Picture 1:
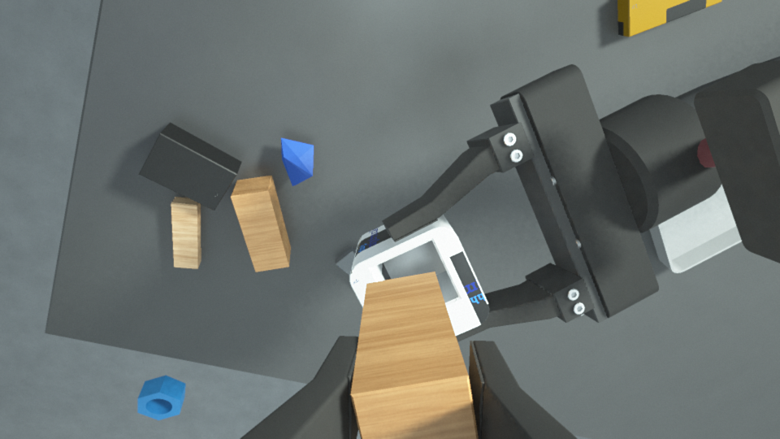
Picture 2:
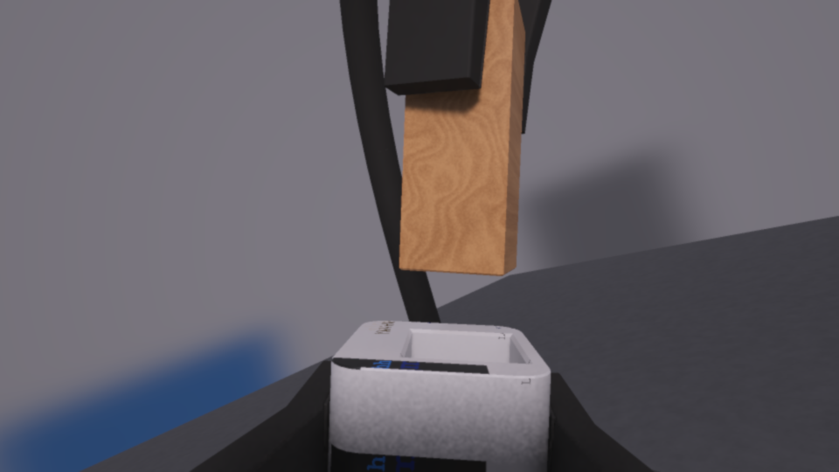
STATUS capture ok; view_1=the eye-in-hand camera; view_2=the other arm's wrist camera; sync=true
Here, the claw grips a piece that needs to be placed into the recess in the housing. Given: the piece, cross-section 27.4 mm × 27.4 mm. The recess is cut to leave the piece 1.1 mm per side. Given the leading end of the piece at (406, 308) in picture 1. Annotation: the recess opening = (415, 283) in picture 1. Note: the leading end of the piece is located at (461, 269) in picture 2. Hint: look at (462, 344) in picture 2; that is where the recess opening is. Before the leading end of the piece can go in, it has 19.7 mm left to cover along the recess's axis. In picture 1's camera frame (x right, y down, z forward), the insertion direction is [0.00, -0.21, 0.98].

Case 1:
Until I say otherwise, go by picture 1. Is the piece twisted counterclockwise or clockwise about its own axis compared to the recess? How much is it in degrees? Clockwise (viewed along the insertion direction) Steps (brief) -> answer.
Across its leading end, its midline runs from (374, 314) to (438, 303)
Matched to the recess, that would run from (376, 321) to (436, 295)
So it's rolled about 15° clockwise
=> 15° clockwise

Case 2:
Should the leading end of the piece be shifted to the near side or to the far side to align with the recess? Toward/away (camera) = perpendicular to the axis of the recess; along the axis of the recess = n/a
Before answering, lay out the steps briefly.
Picture 1: leading end at (406, 308), recess at (415, 283)
Picture 2: leading end at (461, 269), recess at (462, 344)
Let g be the gap along the axis, d the offset away from picture 1's camera, and s the offset to the right in picture 1
s ≈ -5.2 mm
In picture 1 it looks 9.4 mm out along the axis: 0.36 g + 0.93 d + 0.04 s = 9.4
In picture 2 it looks 20.5 mm out along the axis: 0.97 g + 0.06 d - 0.23 s = 20.5
Solving: g = 19.7 mm, d = 2.7 mm
=> near side

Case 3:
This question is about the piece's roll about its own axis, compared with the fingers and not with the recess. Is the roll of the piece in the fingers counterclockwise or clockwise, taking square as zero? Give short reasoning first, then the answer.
Across its leading end, its midline runs from (374, 314) to (438, 303)
Square in the fingers, that would run from (373, 308) to (439, 308)
So it's rolled about 10° counterclockwise
=> counterclockwise

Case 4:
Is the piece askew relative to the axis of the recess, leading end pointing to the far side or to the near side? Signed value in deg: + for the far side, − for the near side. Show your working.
If it were straight, the piece would be seen about 25° from end-on
It's seen about 25° from end-on
Its rear end leans 25 - 25 = 0°
=> 0

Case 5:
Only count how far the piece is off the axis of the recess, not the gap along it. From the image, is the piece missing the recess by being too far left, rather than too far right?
Yes

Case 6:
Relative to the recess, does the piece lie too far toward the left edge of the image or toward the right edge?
It lies too far toward the left edge.

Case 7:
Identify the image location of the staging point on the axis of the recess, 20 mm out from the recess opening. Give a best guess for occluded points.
(418, 301)

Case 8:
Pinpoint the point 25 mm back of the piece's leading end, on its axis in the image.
(409, 339)

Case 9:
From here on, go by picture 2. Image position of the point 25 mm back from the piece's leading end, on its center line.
(464, 180)

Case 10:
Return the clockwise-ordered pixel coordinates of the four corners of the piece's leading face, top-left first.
(401, 269), (430, 263), (514, 268), (501, 276)

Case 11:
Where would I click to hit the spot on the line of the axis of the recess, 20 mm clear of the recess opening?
(465, 270)

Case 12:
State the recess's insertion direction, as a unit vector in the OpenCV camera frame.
[-0.04, 1.00, 0.01]

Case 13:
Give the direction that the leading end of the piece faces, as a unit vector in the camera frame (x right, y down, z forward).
[-0.04, 1.00, 0.01]

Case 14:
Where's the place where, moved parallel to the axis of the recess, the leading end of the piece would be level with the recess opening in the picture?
(459, 338)

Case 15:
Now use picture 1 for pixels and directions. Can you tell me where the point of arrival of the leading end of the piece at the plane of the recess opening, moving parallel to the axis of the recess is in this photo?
(404, 290)

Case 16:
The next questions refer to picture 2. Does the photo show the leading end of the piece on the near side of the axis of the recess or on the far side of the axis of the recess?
far side

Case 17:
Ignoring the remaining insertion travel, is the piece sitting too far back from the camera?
Yes.
